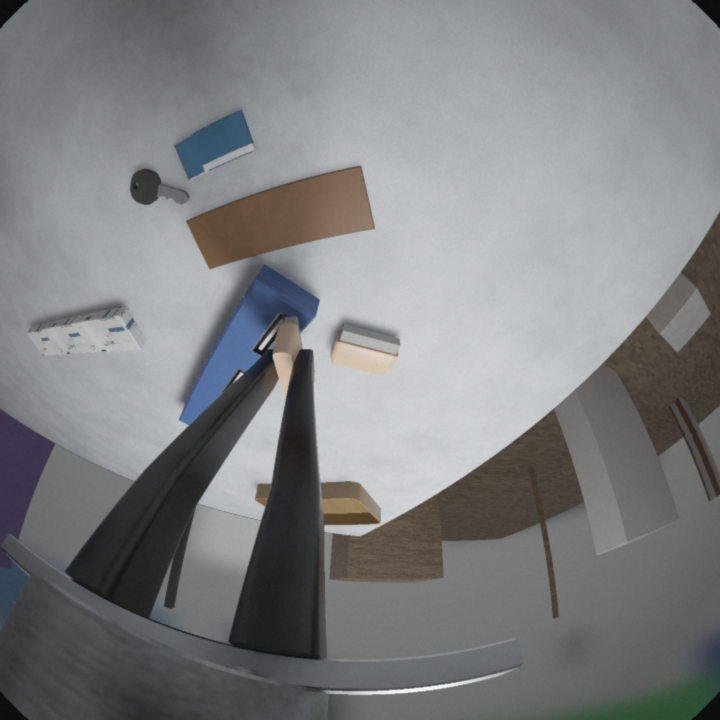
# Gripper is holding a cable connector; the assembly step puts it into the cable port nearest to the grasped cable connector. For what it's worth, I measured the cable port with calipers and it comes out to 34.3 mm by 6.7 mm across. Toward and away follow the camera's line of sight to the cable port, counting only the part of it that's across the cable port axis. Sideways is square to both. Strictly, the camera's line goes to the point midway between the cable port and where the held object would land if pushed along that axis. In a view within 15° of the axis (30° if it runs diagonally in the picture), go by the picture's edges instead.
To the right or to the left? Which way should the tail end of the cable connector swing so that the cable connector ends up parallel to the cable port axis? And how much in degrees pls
Left, 2°

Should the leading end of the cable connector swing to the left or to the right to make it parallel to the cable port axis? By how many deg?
Right, 2°

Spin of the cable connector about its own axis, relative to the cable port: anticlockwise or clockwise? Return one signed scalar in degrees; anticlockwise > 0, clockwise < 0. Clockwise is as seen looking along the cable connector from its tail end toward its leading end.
+40

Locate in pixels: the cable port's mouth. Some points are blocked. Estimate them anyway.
(270,336)

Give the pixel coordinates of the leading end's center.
(295,342)

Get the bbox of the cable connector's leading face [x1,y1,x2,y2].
[285, 316, 305, 364]

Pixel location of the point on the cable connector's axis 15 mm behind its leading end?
(291,362)

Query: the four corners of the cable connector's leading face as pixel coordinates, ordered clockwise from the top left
(285,316), (297,316), (305,364), (294,364)

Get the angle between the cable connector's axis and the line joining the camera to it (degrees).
43°

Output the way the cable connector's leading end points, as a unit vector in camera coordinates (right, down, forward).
[0.00, -0.70, 0.71]

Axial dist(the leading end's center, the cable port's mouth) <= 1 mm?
Yes

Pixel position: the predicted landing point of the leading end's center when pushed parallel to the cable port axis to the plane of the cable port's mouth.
(296,341)

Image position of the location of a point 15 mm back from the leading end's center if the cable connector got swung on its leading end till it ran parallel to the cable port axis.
(290,362)
